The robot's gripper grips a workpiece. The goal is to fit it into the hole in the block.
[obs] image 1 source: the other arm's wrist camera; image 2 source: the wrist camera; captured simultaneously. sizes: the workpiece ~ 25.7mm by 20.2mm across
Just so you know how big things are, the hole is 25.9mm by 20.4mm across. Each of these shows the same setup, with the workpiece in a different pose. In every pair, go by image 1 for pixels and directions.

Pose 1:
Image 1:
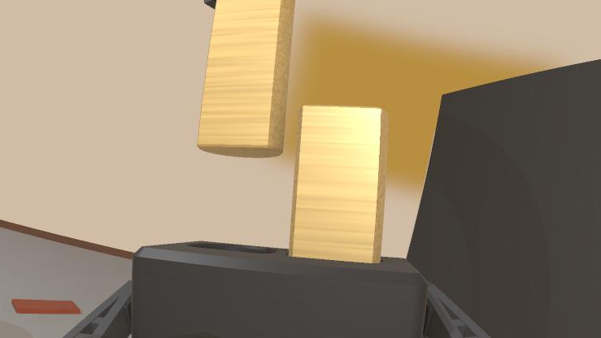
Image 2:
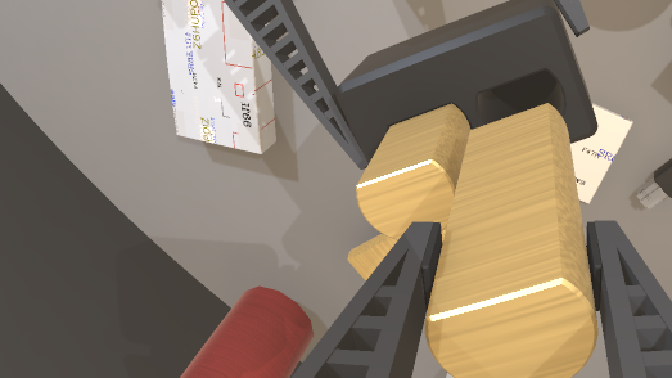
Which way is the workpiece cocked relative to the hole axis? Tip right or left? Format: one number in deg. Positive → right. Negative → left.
0

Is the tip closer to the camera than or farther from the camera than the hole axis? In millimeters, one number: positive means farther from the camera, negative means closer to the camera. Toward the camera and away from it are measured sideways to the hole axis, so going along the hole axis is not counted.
0.0

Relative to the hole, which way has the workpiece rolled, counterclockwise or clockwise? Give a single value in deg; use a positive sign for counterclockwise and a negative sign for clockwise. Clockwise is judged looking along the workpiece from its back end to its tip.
0
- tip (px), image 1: [239, 151]
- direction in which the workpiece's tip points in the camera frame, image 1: [-0.07, 1.00, 0.00]
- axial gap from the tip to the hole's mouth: 28.8 mm

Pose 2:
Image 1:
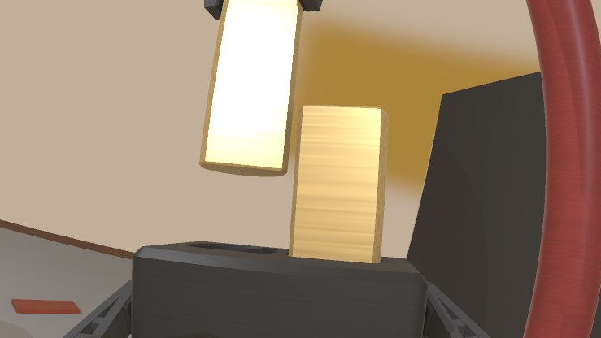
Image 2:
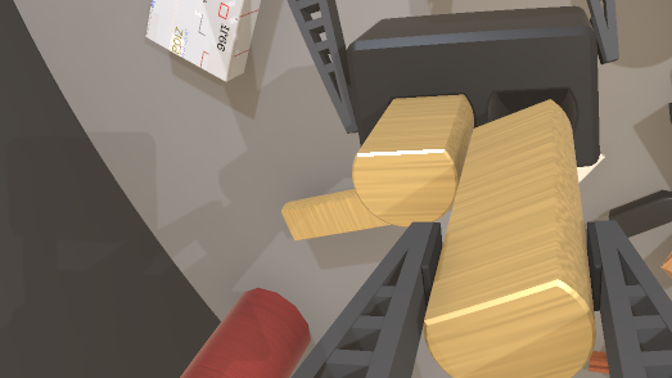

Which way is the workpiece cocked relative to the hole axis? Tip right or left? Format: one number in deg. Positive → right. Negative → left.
-1

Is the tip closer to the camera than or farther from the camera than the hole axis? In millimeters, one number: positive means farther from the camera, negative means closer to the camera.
-2.7

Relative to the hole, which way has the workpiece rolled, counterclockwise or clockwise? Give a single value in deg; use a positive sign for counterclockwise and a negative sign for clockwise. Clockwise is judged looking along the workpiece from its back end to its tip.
19
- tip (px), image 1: [242, 170]
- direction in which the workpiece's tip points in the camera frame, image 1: [-0.09, 1.00, -0.02]
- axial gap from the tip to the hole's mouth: 22.9 mm

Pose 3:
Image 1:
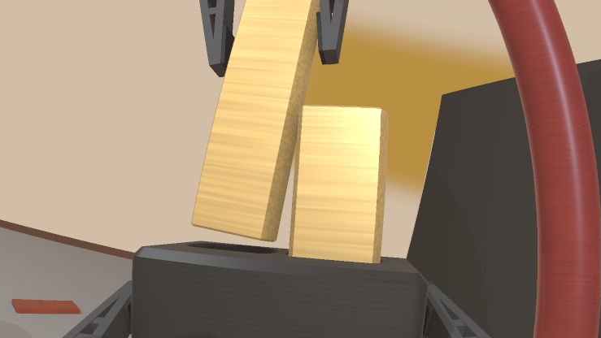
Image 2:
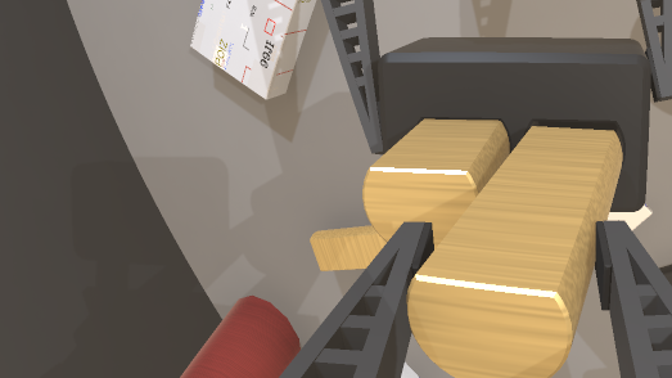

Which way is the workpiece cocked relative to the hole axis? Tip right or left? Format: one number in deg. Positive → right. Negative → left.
-7

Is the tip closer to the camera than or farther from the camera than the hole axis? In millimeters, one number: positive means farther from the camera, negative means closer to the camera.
0.0

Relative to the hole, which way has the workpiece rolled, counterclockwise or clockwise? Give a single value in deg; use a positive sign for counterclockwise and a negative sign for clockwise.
0
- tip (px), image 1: [233, 233]
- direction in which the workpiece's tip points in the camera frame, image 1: [-0.20, 0.98, -0.02]
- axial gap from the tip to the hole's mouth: 4.3 mm
